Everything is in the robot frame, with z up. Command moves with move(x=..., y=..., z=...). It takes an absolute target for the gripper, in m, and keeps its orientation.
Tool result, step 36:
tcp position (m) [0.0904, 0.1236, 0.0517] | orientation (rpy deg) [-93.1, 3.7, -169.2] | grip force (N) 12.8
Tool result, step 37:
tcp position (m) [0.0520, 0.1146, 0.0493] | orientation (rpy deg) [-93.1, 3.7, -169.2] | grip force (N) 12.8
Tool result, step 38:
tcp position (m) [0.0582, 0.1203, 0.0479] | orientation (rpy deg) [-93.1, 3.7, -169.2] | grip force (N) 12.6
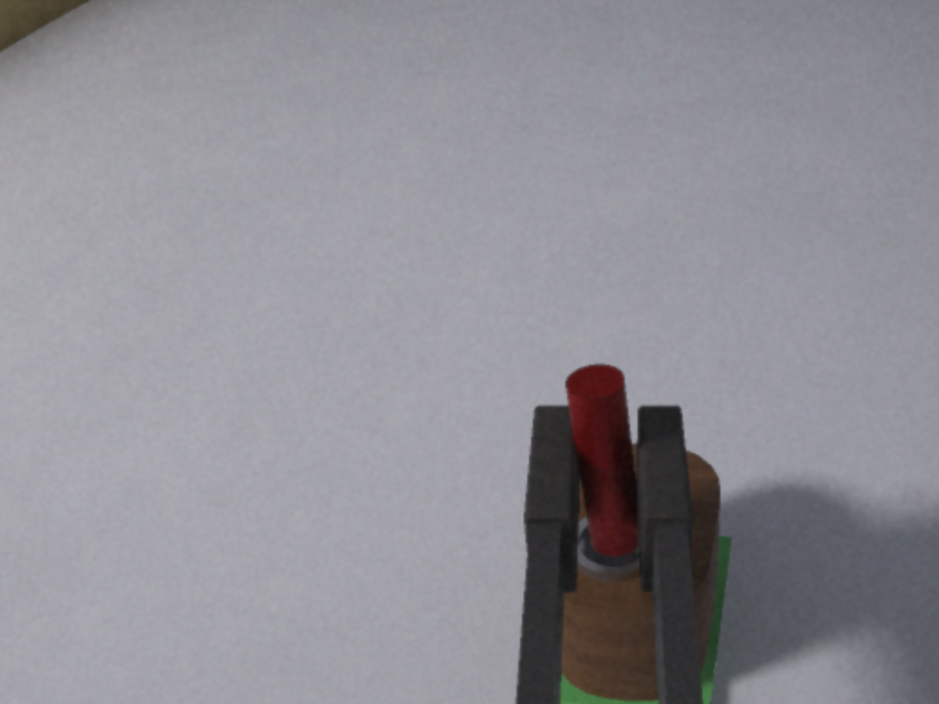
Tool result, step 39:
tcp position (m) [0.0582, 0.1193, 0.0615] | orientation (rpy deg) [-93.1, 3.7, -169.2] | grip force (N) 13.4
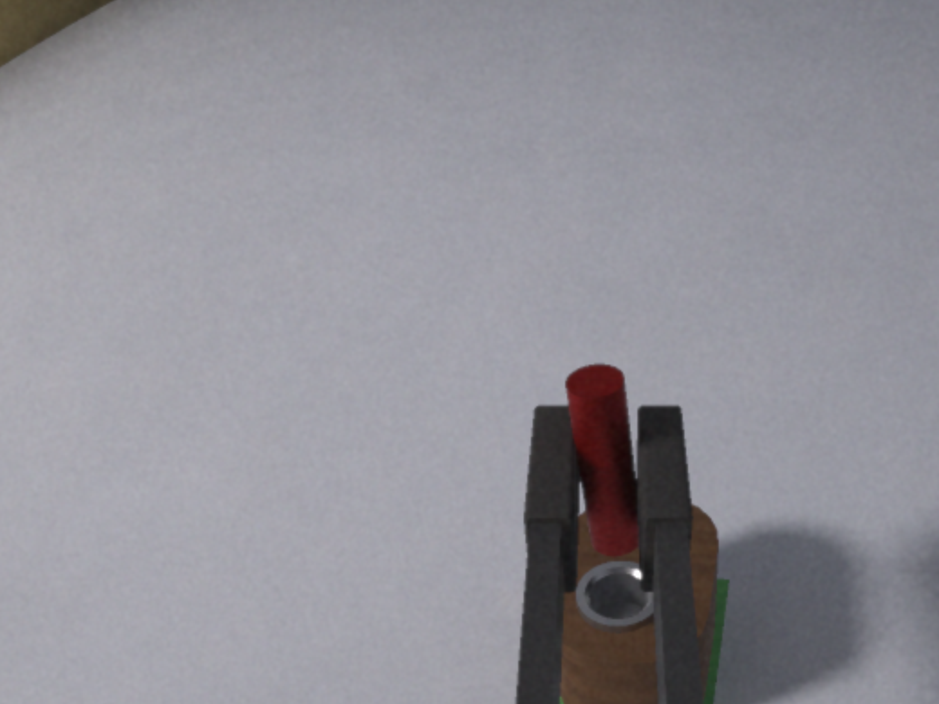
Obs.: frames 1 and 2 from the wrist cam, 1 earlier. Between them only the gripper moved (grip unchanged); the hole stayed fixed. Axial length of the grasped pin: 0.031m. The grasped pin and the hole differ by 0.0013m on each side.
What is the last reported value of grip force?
13.4 N
